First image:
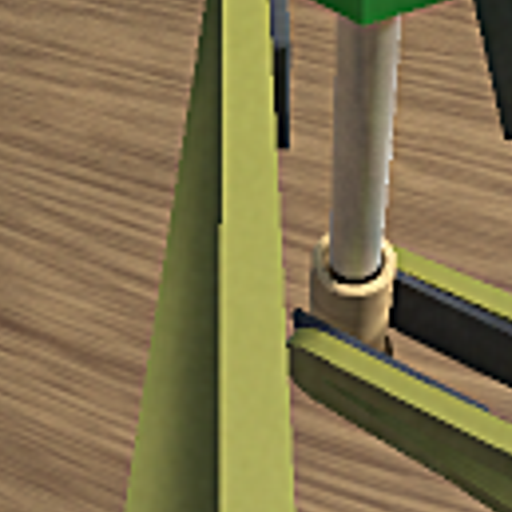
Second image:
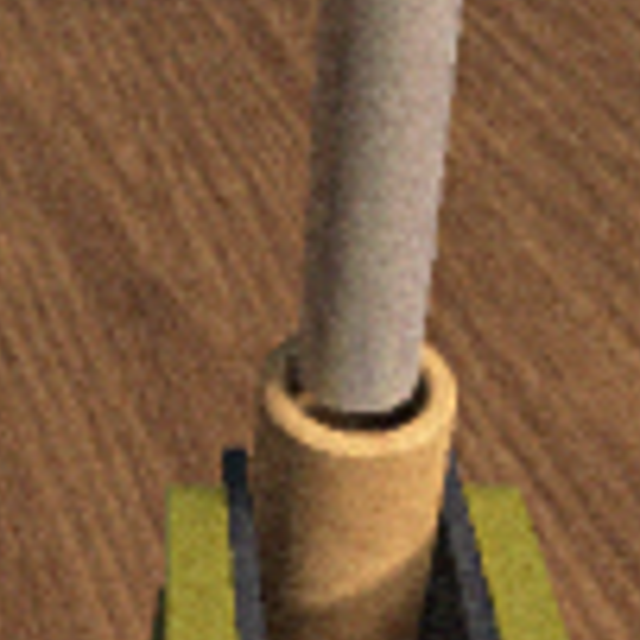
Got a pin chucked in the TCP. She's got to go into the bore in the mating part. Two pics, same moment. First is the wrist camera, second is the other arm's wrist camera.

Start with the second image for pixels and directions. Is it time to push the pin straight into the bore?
Yes. It's lined up and straight, so slide it straight in.

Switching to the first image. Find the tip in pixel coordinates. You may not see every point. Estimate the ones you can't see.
(354, 260)

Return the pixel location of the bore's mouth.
(353, 258)

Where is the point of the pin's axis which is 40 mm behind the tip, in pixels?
(366, 60)

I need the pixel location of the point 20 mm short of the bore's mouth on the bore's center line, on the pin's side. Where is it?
(360, 169)

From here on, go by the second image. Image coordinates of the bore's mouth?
(358, 381)

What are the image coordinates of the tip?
(355, 383)

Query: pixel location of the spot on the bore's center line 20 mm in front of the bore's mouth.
(387, 98)

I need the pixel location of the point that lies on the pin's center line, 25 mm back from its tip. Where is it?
(387, 15)

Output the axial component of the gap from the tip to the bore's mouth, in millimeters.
0.2 mm

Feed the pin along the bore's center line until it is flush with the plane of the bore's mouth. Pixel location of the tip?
(355, 385)

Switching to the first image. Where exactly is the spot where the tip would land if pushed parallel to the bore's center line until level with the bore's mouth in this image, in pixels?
(354, 261)
